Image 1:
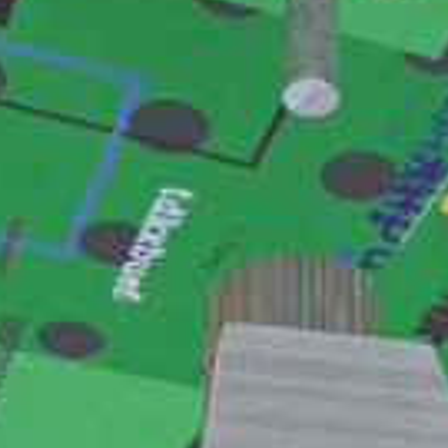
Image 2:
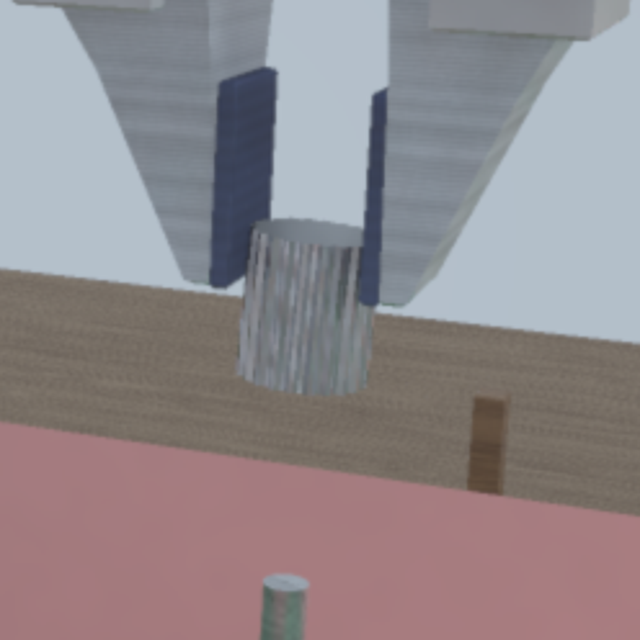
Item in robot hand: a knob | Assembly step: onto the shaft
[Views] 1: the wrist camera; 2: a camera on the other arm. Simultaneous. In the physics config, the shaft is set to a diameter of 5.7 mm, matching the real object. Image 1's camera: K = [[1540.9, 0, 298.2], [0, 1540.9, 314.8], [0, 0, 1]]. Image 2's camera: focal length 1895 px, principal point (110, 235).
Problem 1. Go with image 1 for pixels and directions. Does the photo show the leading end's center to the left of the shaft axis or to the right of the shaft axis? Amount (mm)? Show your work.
Leading end at (292, 304), shaft at (310, 97)
Gap along the axis ≈ 26.3 mm
Pushed straight on, it lands at (296, 95)
Its miss has a component of 14.3 px left
Scale that way ≈ 9.68 px/mm
Offset = 14.3 / 9.68 = 1.5 mm
Answer: 1.5 mm left
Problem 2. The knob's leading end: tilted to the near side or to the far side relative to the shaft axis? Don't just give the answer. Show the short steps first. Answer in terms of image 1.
Leading end at (292, 304)
10 mm back along its center line: (292, 392)
If it were straight, that would be at (291, 395)
The difference has a component of 2.9 px to the near side
At about 5.84 px/mm, that's 2.9 / 5.84 = 0.5 mm
Its rear end leans asin(0.5 / 10) = 3° that way, so its leading end points to the far side
Answer: Far side
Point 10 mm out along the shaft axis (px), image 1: (310, 172)
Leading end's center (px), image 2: (300, 376)
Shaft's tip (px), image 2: (285, 582)
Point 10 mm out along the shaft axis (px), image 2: (290, 506)
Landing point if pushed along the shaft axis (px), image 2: (288, 578)
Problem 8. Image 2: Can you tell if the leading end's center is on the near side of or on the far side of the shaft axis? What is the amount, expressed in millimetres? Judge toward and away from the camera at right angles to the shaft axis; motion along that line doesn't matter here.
1.5 mm to the far side
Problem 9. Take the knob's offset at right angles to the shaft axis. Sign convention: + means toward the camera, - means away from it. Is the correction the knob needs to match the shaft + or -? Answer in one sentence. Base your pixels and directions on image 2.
The correction is +.
